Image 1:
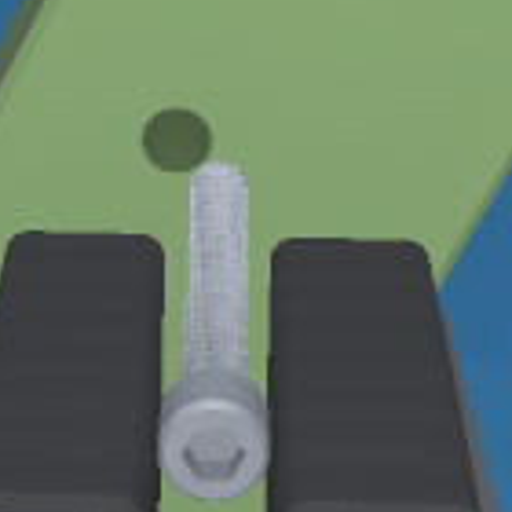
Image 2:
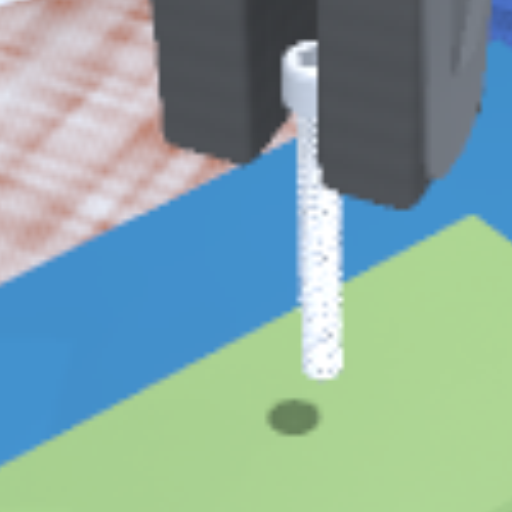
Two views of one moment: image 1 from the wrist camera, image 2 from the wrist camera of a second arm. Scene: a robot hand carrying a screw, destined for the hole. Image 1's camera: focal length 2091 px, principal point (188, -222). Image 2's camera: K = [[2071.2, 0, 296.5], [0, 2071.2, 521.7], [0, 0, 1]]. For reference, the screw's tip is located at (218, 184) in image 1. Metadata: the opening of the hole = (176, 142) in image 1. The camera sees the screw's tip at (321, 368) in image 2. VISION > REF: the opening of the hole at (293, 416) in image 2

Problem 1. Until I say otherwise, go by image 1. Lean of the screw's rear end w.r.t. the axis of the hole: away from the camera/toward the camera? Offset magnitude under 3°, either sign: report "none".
none
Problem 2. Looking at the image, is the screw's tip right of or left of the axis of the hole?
right
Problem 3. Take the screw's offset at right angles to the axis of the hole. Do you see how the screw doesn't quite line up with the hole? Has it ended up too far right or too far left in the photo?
It's ended up too far right.
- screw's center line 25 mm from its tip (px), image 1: (214, 425)
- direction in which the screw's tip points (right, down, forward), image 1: [0.02, -0.22, 0.98]
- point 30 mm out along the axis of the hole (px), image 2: (284, 90)
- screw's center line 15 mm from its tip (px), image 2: (319, 208)
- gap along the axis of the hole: 5.9 mm
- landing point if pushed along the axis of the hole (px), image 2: (322, 424)
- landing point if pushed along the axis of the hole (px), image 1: (219, 142)
